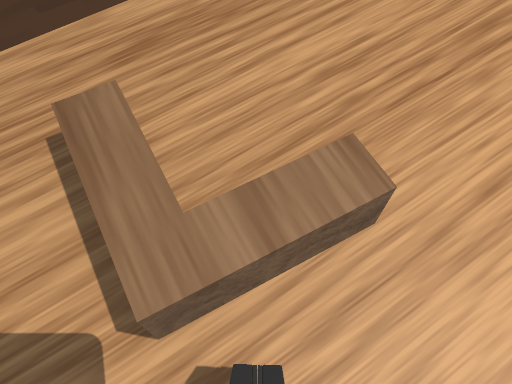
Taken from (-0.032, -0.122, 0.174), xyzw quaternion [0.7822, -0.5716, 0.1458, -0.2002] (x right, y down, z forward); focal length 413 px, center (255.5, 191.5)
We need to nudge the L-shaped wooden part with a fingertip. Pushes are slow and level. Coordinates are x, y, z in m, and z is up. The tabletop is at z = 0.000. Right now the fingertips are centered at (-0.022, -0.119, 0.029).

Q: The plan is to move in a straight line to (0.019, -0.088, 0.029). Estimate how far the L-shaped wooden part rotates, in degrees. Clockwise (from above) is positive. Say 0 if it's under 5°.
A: 0
